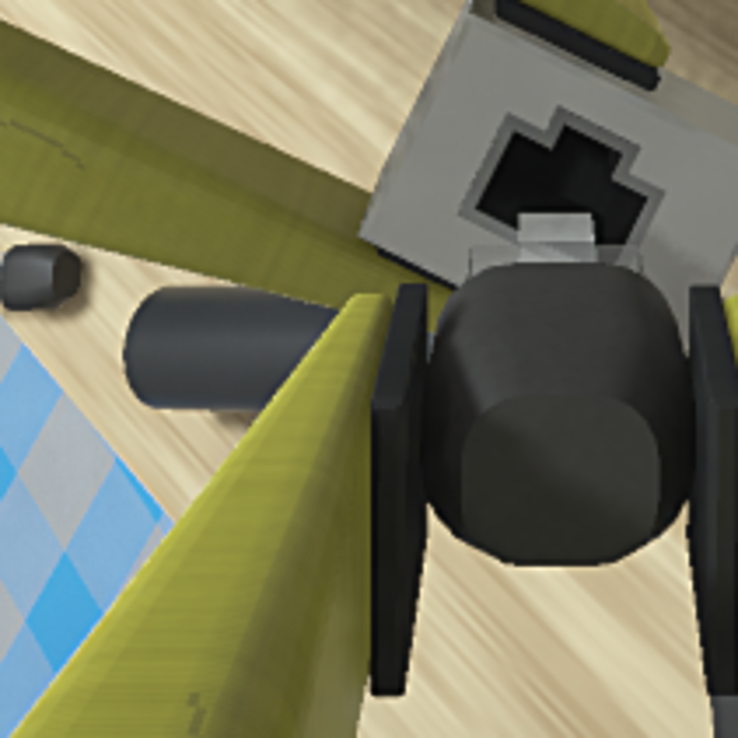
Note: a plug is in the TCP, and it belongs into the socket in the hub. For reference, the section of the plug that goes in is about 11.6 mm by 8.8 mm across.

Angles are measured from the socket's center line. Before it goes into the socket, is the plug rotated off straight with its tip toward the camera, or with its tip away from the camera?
It's rotated with its tip away from the camera.
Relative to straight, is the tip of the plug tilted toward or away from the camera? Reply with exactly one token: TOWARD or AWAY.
AWAY
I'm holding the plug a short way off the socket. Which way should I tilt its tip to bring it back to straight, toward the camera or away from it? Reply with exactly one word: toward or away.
toward
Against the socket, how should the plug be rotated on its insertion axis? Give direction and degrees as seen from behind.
Clockwise 26.2°
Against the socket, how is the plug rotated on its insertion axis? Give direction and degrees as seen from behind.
Anticlockwise 26.2°
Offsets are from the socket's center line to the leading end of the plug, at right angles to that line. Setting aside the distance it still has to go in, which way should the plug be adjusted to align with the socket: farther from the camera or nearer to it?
Nearer
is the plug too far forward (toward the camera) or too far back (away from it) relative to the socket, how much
too far back, 2.0 mm
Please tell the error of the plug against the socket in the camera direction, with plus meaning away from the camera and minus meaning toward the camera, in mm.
+2.0 mm
